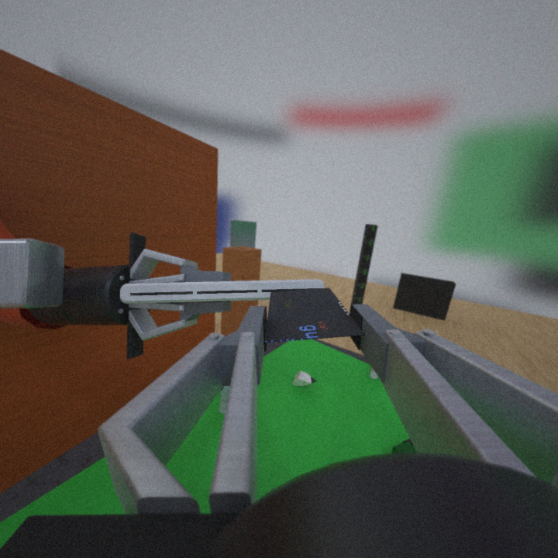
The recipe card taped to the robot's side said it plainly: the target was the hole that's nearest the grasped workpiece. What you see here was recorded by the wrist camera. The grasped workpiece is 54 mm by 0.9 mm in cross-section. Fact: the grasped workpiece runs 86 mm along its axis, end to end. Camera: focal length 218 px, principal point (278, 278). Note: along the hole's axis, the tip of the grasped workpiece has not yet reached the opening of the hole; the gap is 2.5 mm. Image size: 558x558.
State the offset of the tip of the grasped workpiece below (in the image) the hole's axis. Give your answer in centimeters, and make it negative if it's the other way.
0.0
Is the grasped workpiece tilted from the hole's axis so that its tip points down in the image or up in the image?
up
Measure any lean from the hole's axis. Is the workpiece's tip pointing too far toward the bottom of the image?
No
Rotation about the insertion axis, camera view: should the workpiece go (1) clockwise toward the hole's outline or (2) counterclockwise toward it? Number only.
1
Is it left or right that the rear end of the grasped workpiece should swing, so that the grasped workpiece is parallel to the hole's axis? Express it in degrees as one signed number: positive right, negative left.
+2
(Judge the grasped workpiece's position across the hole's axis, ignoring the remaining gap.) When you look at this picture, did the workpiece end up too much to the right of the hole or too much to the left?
right
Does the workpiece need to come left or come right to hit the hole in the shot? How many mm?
Left, 8 mm
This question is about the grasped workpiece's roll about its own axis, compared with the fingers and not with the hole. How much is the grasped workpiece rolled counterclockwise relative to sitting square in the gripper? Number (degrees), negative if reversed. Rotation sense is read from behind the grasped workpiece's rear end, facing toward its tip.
+4
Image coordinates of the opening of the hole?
(291, 290)
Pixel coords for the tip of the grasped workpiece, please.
(300, 290)
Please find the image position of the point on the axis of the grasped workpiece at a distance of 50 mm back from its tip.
(306, 311)
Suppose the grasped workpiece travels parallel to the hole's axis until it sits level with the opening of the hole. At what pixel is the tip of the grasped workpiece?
(299, 290)
